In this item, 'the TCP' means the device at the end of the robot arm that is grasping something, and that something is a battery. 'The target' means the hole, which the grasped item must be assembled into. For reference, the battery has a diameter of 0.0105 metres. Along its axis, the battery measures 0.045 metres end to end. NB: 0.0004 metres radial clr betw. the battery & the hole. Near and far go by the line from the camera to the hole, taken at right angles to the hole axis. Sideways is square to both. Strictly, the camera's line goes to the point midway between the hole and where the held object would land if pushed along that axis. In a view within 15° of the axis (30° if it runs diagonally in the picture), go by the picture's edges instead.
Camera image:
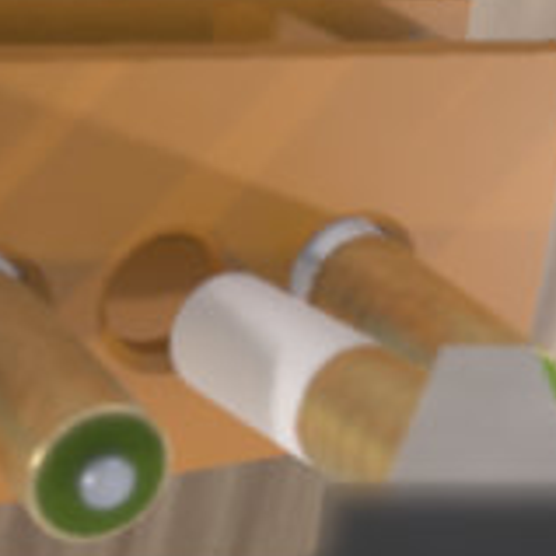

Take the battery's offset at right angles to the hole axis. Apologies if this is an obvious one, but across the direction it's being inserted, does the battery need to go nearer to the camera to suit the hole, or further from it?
nearer
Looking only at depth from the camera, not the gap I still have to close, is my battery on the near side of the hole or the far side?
It's on the far side.
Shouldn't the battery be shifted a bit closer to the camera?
Yes
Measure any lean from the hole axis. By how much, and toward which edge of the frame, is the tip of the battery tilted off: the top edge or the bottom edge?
6° toward the bottom edge
